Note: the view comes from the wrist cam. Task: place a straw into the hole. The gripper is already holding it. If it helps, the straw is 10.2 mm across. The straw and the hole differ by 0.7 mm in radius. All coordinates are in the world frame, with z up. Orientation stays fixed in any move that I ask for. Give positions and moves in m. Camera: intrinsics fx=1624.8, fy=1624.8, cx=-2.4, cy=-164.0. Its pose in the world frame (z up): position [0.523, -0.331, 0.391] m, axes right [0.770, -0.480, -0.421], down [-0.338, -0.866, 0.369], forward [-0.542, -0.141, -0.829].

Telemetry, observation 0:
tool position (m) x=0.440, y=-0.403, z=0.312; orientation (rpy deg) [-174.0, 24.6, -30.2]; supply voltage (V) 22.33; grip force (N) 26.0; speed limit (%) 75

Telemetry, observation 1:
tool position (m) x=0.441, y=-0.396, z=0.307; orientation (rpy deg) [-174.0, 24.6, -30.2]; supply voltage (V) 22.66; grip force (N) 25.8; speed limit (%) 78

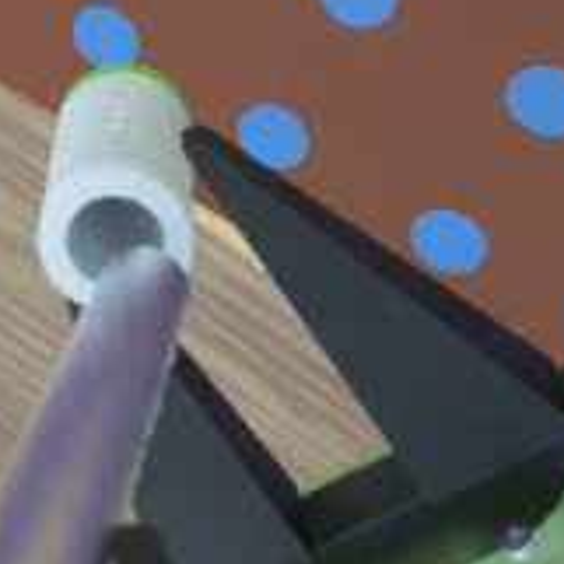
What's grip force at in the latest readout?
25.8 N

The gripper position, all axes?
x=0.441, y=-0.396, z=0.307

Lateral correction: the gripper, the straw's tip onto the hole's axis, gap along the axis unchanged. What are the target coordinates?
x=0.439, y=-0.393, z=0.308

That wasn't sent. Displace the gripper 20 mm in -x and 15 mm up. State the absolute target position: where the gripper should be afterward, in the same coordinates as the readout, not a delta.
x=0.421, y=-0.396, z=0.322
